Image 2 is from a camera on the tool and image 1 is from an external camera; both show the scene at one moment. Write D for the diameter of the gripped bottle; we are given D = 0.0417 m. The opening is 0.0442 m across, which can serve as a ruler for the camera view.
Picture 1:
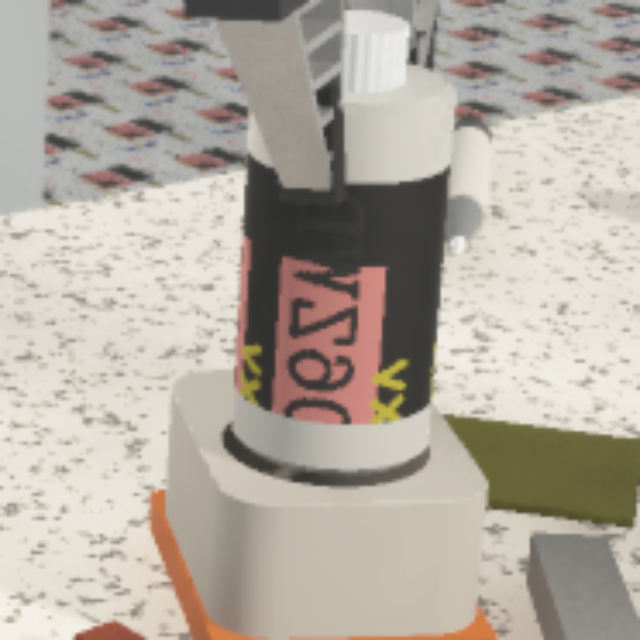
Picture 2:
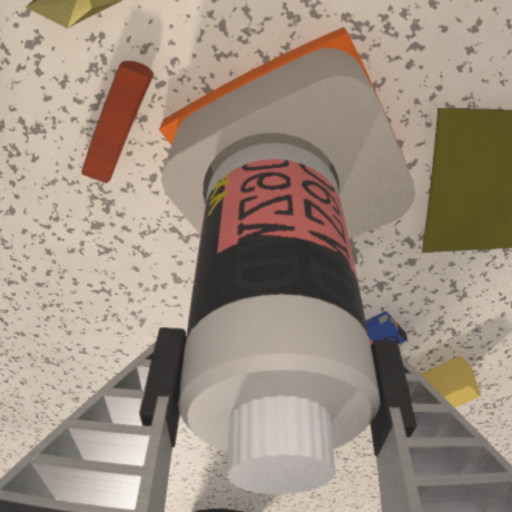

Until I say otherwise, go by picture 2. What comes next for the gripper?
It's lined up and straight, so guide it straight in.
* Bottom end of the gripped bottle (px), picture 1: (329, 439)
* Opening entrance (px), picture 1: (325, 444)
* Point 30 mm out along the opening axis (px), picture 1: (334, 312)
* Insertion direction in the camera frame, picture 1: [-0.03, 0.96, 0.28]
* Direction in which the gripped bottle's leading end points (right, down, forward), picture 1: [-0.03, 0.96, 0.28]
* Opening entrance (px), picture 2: (271, 193)
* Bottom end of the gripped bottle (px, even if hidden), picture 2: (272, 197)
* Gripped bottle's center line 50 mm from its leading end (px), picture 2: (276, 313)
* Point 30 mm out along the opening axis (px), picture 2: (272, 254)
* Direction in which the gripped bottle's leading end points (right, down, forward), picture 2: [-0.03, -0.77, 0.63]
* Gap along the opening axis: 1.2 mm
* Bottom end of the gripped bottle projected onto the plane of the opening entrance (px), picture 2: (272, 195)
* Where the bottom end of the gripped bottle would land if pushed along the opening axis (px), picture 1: (329, 444)
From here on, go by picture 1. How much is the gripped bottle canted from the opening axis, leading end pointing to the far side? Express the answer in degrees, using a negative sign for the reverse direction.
-0.3
